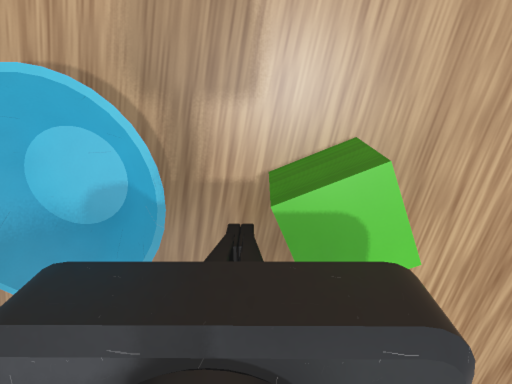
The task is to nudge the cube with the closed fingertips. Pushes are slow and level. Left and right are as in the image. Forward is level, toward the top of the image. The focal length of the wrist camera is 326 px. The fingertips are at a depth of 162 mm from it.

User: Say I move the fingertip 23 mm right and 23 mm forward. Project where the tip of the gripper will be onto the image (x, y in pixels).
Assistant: (289, 195)

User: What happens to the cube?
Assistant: It slides, and turns clockwise by about 25° (seen from above).
